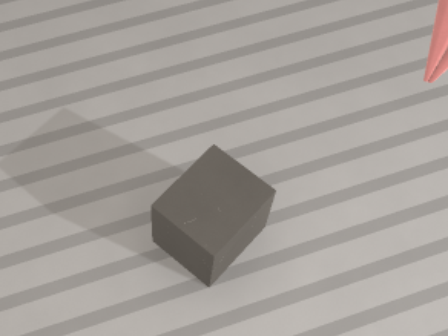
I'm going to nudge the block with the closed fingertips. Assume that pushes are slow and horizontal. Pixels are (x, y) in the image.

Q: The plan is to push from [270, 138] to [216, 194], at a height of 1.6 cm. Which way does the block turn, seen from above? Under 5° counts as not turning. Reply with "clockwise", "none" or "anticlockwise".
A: anticlockwise
